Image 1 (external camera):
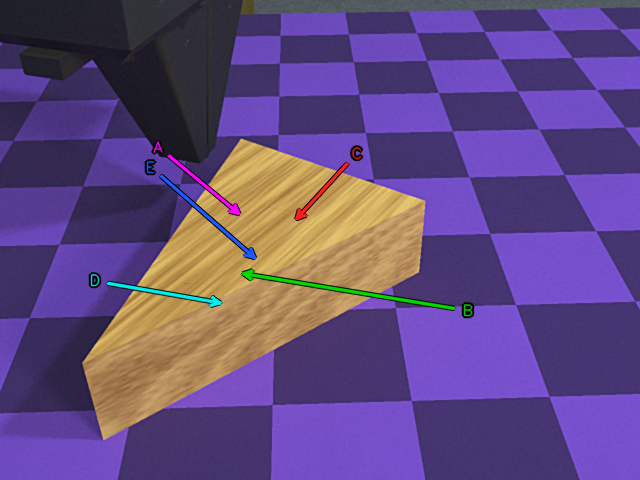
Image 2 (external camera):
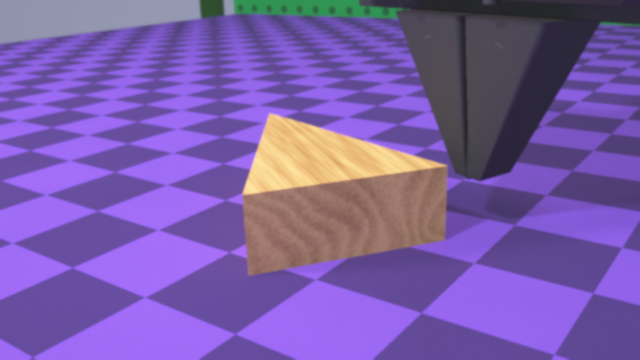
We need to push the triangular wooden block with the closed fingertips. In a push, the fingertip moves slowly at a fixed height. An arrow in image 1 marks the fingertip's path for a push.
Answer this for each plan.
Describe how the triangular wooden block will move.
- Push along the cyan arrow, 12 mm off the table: It slides, and turns counterclockwise by about 20° (seen from above).
